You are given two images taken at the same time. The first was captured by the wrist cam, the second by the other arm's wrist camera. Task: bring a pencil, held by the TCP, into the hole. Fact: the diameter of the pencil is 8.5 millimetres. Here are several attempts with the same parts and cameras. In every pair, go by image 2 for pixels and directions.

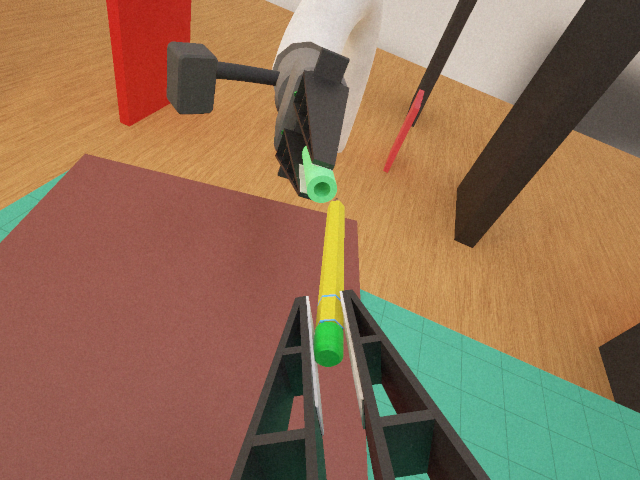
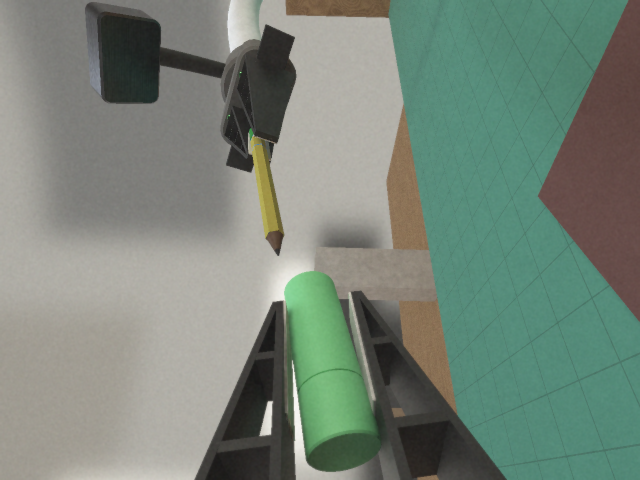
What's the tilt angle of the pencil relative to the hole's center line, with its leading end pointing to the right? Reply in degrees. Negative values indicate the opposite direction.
2

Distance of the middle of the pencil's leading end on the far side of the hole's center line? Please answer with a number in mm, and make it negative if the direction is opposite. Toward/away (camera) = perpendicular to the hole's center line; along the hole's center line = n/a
1.8

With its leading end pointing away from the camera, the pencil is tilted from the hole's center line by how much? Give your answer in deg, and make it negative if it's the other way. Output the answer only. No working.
10
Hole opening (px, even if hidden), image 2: (309,291)
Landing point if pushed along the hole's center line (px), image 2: (283,299)
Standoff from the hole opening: 26.8 mm

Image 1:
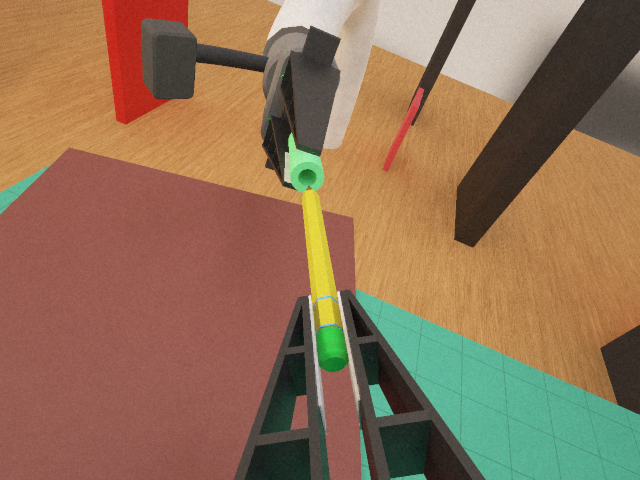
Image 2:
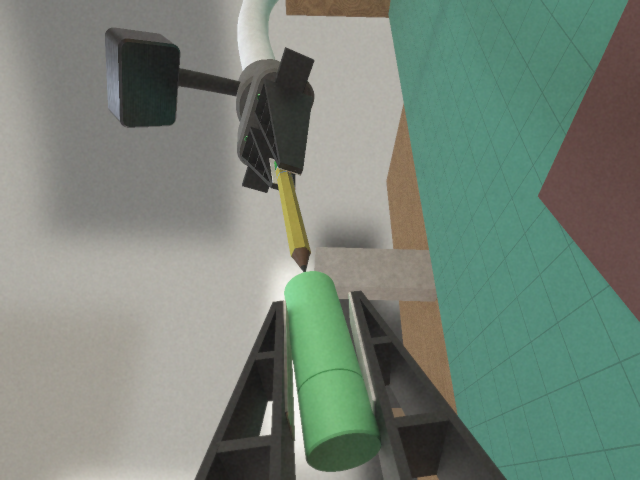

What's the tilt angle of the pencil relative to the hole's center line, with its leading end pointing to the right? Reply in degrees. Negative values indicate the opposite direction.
0

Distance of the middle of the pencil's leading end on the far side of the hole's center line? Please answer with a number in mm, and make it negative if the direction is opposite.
-0.1

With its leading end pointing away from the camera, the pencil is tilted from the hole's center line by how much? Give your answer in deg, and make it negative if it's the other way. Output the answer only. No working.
0
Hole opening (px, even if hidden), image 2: (309,291)
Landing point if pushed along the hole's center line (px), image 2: (308,291)
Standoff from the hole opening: 10.8 mm

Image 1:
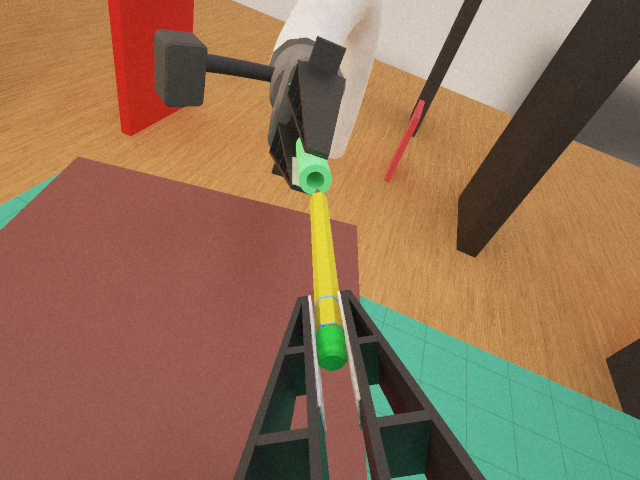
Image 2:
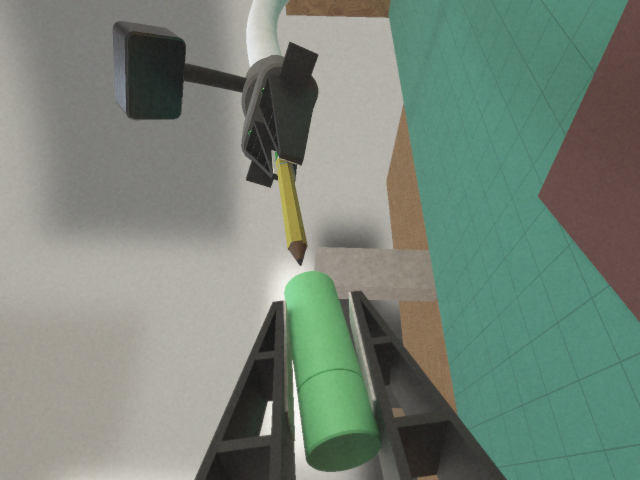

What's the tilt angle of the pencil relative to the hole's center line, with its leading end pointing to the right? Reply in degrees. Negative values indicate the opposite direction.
-1

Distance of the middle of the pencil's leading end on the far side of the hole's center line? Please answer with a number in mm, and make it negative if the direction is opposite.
-0.5

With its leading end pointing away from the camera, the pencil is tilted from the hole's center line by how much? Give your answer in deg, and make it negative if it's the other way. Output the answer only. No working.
2
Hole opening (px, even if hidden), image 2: (309,291)
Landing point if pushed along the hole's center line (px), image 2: (305,290)
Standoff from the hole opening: 14.8 mm

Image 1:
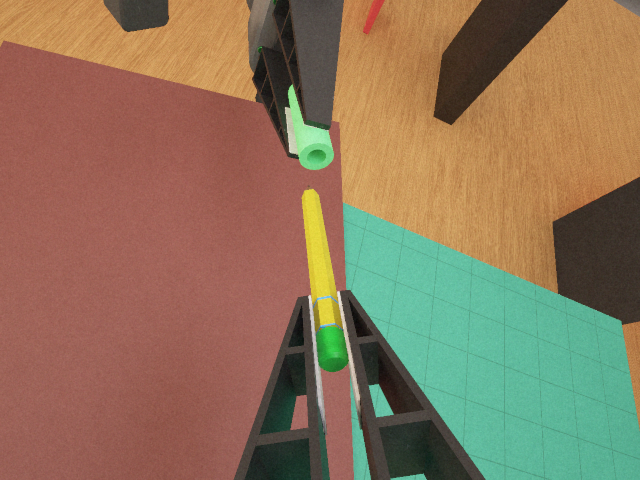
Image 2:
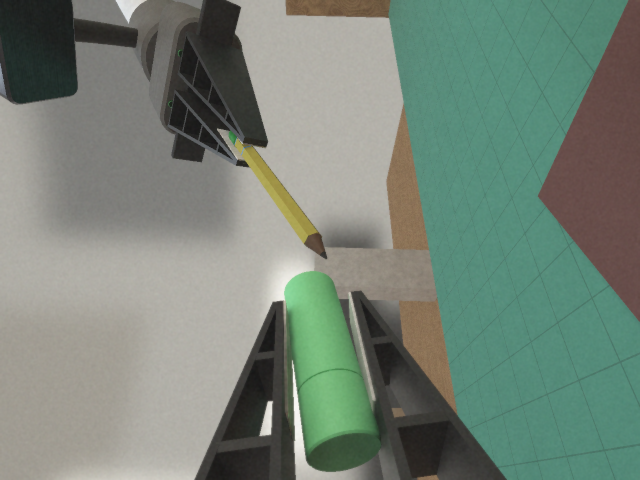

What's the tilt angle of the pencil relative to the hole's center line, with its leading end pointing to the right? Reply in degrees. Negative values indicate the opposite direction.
16

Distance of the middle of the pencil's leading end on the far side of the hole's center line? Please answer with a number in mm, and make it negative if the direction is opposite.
-1.8

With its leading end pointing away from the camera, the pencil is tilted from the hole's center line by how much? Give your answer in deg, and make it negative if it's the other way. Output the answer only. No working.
13
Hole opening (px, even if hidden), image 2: (309,291)
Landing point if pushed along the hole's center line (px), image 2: (333,280)
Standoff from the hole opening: 13.2 mm

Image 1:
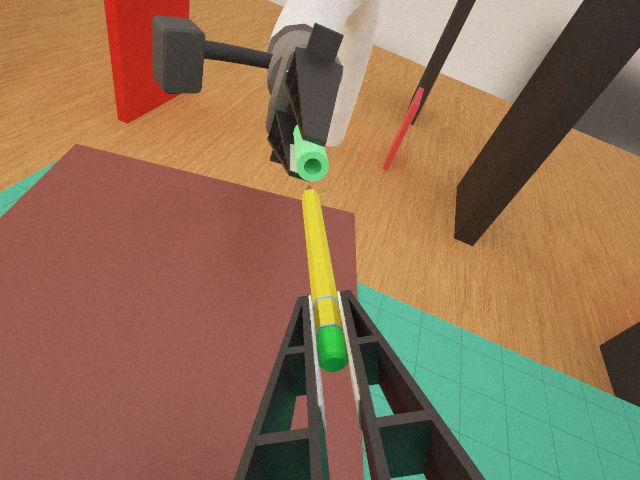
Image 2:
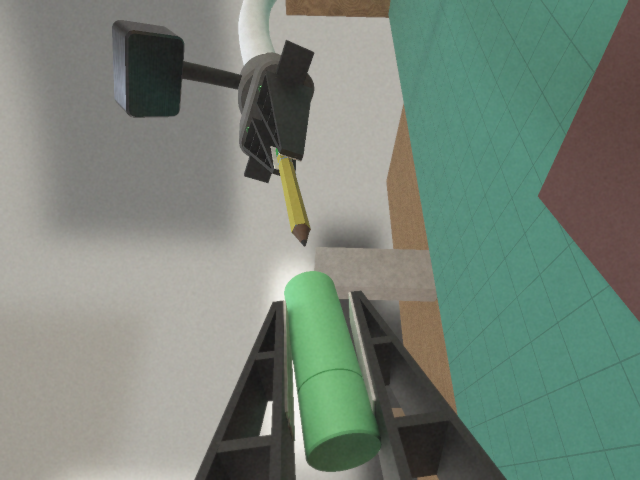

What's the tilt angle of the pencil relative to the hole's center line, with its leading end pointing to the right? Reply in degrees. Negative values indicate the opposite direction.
0

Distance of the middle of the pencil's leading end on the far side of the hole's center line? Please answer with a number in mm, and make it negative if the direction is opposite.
-3.3

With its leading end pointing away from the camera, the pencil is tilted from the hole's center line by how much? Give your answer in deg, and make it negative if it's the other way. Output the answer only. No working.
0
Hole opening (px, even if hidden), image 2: (309,291)
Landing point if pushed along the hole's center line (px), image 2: (313,283)
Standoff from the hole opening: 23.0 mm
